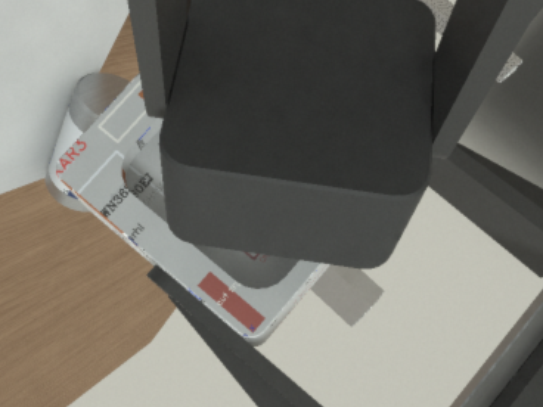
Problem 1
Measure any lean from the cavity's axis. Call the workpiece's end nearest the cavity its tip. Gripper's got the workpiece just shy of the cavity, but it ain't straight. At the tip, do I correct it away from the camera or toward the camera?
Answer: Away

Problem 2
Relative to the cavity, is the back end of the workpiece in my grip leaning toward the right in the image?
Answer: Yes

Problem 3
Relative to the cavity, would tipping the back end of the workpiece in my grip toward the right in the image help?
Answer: No

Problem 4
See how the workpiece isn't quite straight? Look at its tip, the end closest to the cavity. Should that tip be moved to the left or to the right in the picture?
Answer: Right

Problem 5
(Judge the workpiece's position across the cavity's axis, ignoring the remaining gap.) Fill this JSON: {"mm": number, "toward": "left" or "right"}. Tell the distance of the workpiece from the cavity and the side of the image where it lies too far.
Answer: {"mm": 9.1, "toward": "right"}

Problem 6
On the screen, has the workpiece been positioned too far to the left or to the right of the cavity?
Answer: It has been positioned too far to the right.

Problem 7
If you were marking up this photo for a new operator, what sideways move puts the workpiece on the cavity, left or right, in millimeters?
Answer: Left, 9.1 mm

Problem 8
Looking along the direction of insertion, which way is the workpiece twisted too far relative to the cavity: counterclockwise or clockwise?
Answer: counterclockwise

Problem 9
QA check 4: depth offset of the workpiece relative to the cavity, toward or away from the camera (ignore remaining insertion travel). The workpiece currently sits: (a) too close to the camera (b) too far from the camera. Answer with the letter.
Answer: a
